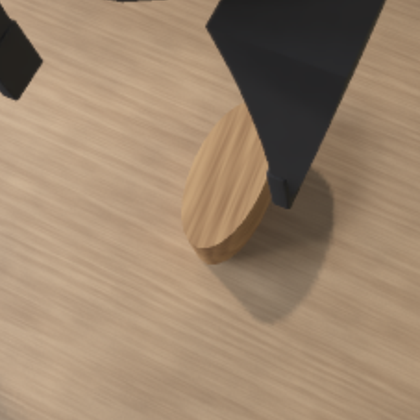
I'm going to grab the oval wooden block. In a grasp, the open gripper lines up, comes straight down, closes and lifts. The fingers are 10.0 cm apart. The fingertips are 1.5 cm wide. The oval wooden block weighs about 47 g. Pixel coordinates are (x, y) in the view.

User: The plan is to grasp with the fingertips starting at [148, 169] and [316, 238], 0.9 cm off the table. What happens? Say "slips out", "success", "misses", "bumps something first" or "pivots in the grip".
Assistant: success
